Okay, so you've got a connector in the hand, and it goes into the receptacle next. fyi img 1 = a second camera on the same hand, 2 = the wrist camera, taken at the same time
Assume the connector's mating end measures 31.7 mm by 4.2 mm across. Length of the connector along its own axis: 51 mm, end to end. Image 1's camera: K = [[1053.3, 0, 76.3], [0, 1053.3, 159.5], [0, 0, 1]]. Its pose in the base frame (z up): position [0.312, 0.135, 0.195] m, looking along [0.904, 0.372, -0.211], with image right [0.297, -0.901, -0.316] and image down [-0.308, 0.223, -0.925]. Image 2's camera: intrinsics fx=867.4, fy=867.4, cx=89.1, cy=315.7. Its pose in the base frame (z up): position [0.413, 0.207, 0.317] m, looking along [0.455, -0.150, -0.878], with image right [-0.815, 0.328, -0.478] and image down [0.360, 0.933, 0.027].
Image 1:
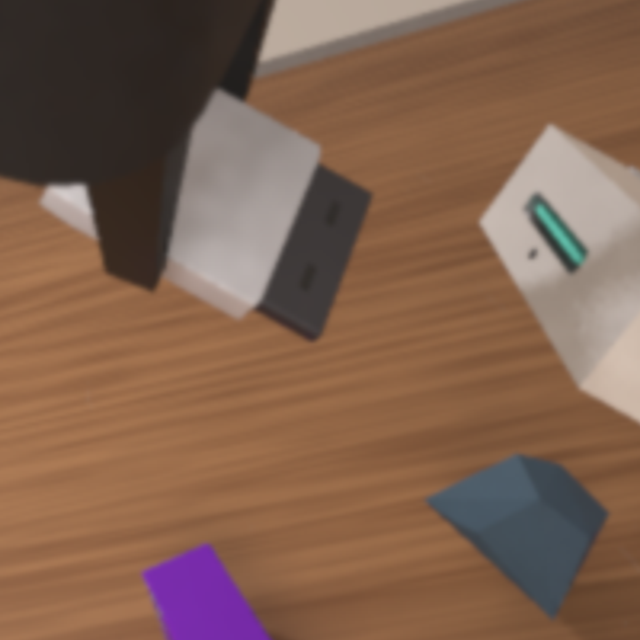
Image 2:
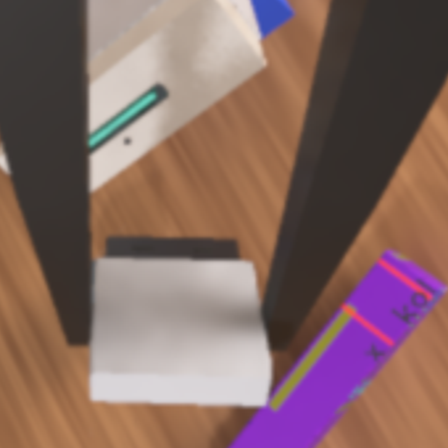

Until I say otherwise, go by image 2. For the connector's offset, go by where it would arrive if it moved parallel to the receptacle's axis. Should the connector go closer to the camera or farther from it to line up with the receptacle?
Closer
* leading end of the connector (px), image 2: (171, 243)
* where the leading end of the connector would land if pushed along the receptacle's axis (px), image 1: (470, 336)
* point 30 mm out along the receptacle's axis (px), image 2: (111, 186)
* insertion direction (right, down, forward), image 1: [0.87, 0.49, -0.01]
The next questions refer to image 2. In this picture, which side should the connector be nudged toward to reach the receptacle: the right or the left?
It should be nudged toward the left.
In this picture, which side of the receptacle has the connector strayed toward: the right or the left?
It has strayed toward the right.
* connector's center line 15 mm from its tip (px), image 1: (268, 223)
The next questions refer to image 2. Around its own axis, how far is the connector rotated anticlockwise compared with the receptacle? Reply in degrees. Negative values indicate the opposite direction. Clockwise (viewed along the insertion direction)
-40
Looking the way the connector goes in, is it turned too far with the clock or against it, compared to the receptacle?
With it
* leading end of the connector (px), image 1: (344, 265)
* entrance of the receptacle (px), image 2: (114, 126)
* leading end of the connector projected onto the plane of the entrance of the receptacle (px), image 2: (168, 191)
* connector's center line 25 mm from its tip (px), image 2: (175, 307)
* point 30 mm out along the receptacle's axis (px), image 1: (394, 140)
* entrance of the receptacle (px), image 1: (552, 229)
